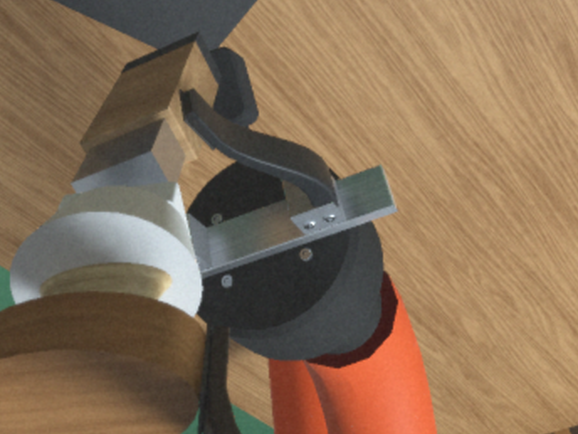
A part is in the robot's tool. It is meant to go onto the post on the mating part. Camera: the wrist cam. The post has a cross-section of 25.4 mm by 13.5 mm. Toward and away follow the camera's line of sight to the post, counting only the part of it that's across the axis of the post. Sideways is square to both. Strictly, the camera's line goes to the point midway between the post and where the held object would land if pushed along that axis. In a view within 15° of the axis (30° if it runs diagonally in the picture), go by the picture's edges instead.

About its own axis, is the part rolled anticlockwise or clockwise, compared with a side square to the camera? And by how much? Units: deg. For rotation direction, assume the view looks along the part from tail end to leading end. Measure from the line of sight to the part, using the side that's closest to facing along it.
anticlockwise, 29°

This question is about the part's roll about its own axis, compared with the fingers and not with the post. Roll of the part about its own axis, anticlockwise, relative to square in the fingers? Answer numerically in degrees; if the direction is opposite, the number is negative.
14

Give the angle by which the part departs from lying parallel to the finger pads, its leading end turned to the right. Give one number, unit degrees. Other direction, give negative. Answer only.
1

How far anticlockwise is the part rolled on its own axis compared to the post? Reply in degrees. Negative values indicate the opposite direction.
-16

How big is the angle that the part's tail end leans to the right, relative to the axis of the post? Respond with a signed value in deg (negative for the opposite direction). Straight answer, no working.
2

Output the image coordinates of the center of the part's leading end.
x=127, y=218

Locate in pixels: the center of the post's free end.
x=122, y=187

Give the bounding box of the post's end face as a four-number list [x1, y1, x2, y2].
[70, 150, 174, 222]

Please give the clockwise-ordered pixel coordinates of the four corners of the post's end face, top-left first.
x=70, y=183, x=151, y=150, x=174, y=192, x=94, y=222

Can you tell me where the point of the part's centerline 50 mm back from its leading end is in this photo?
x=81, y=356

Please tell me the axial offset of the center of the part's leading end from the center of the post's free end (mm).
14 mm

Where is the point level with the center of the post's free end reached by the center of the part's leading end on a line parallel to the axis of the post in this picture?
x=138, y=189
